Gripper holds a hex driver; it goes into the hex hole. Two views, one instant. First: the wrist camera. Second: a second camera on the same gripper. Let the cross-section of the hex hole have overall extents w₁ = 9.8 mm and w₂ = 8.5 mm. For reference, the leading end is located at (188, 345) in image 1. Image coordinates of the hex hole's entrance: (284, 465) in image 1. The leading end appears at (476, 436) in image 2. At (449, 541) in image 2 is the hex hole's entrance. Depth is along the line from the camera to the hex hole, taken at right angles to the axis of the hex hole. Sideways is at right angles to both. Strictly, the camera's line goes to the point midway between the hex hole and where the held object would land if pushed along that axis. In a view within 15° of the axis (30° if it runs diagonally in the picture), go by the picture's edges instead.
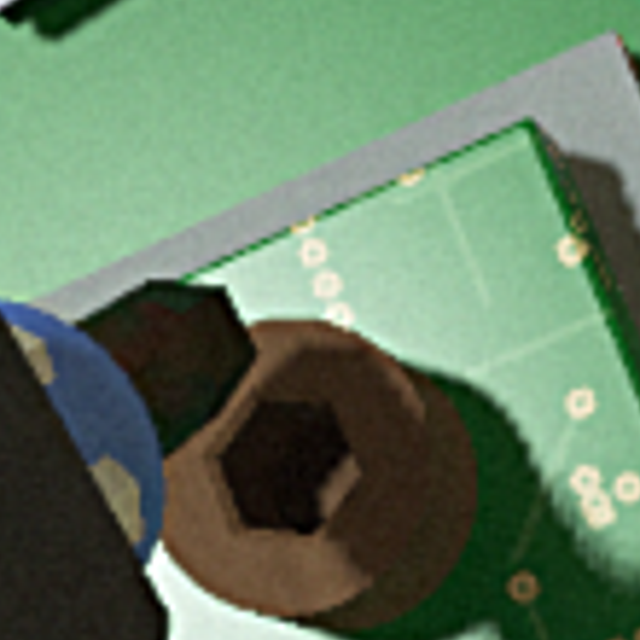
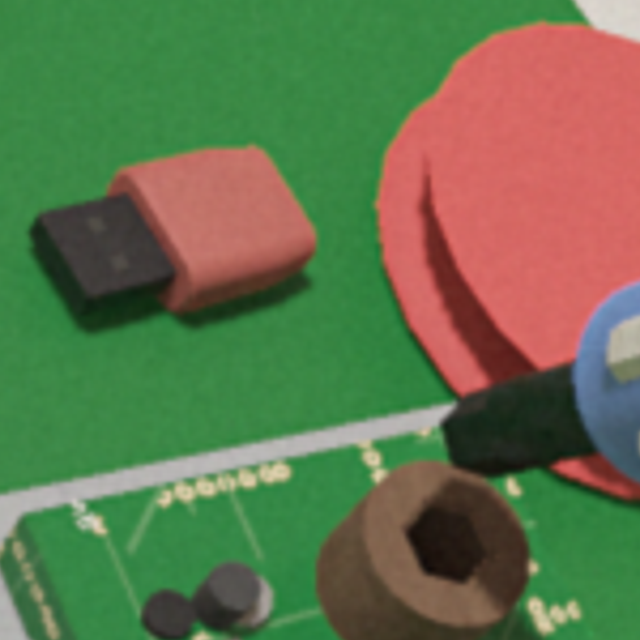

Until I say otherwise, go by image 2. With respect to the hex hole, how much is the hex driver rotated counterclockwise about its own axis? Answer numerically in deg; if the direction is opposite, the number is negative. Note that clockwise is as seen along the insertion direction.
0
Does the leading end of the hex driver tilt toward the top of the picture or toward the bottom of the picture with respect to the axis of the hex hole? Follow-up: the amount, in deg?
up, 15°
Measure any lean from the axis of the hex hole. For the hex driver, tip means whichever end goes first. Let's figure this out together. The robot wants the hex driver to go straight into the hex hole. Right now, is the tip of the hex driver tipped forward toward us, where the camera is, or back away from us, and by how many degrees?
Back away from us, 15 degrees.
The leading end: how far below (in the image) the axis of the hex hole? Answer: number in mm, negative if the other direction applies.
-5.8
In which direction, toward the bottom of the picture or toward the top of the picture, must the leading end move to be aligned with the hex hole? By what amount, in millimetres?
down, 5.8 mm
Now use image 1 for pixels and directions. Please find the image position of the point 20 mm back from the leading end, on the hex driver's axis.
(82, 415)
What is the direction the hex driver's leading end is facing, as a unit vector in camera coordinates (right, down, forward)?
[0.21, -0.23, 0.95]
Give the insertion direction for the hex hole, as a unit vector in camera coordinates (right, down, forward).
[0.24, 0.13, 0.96]
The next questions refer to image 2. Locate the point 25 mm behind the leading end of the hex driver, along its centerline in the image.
(606, 401)
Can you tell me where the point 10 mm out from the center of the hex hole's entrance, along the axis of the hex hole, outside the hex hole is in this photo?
(494, 498)
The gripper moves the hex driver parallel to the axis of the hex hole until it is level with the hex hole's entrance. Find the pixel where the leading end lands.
(423, 490)
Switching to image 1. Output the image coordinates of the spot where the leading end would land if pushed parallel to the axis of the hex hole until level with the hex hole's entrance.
(248, 376)
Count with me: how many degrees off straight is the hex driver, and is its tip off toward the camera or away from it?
11 degrees, away from the camera.
